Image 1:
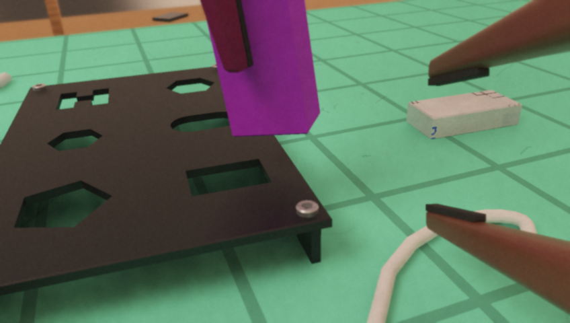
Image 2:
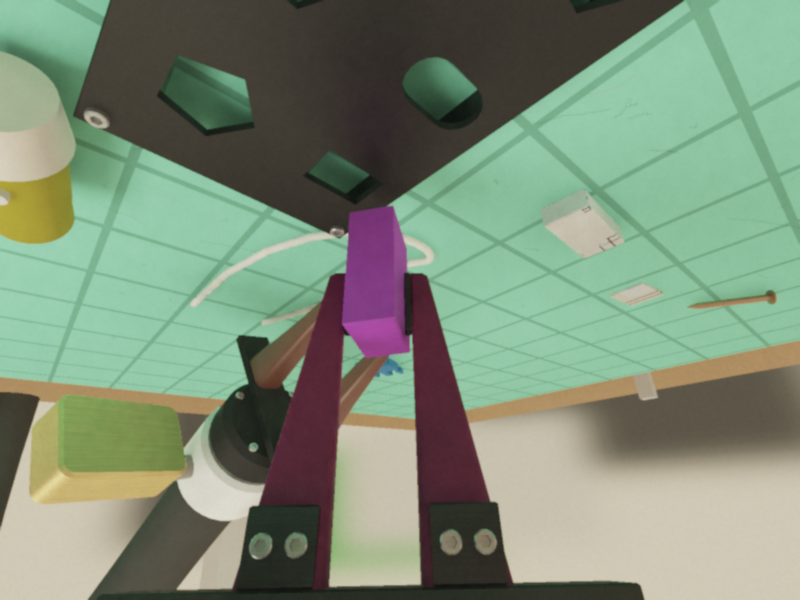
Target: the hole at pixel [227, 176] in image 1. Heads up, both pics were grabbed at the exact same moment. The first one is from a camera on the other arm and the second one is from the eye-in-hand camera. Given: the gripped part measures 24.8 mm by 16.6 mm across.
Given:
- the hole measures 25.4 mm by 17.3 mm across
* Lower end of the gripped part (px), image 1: (277, 126)
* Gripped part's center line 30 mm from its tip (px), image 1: (260, 32)
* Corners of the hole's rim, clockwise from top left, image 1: (185, 170), (258, 158), (271, 182), (191, 196)
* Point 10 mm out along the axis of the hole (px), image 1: (224, 148)
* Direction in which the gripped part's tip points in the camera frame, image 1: [0.16, 0.89, 0.42]
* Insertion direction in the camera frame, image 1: [0.03, 0.89, 0.46]
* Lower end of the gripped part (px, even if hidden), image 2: (379, 230)
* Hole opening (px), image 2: (344, 179)
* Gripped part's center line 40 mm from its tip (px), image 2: (378, 318)
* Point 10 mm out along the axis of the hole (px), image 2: (343, 201)
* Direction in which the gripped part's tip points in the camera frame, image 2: [-0.02, -0.84, 0.54]
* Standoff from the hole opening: 15 mm
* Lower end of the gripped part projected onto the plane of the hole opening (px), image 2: (379, 199)
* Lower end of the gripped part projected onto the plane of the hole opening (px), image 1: (279, 167)

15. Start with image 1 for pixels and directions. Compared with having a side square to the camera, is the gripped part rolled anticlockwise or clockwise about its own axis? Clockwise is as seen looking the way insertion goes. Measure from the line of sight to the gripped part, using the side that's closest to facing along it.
Clockwise

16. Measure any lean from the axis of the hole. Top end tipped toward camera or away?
away

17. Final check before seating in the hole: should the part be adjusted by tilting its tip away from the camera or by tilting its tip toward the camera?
It should be adjusted by tilting its tip 3° away from the camera.

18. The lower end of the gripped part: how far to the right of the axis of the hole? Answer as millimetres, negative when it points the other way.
17

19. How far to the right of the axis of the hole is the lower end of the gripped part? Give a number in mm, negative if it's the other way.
17

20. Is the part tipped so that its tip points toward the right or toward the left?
Its tip points toward the right.

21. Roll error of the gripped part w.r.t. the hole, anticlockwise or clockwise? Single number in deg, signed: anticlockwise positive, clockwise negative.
-33

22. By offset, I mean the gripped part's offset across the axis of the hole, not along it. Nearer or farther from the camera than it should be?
farther

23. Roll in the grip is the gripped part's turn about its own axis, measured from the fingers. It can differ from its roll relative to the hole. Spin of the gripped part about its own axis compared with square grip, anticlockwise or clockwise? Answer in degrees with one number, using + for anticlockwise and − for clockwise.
13
